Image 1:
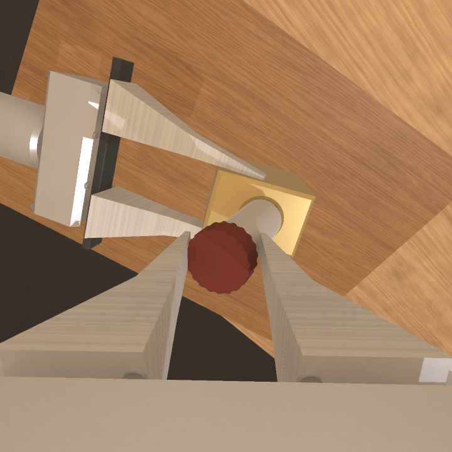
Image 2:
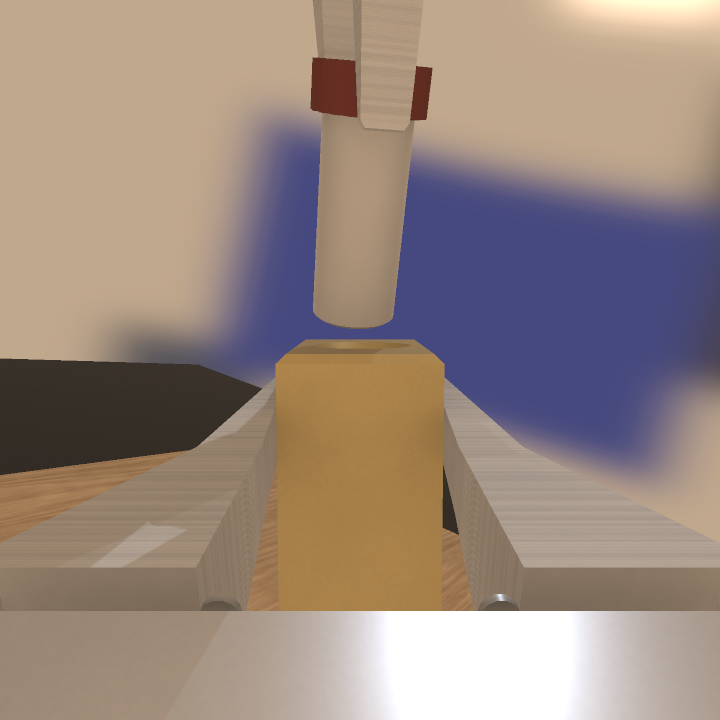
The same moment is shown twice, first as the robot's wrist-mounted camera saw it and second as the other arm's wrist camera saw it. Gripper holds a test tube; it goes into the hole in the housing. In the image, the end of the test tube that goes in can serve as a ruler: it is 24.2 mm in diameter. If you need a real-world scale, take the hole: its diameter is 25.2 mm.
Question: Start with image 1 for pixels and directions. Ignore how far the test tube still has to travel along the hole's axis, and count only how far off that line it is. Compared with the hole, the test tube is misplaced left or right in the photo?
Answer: Right

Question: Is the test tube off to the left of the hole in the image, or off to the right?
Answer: It's off to the right.

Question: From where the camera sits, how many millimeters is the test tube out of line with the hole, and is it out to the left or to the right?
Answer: 0.9 mm, to the right

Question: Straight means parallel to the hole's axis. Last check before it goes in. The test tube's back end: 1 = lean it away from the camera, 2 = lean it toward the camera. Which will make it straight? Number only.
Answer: 1

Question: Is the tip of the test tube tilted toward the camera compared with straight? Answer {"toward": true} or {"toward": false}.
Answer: {"toward": false}

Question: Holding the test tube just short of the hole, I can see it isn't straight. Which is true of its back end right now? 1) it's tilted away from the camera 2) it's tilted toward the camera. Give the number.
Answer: 2

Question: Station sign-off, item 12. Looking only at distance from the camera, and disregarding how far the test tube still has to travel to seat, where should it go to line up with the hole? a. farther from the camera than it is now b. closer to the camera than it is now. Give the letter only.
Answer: a

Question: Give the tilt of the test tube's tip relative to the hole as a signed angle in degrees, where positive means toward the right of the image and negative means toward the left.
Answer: +20°
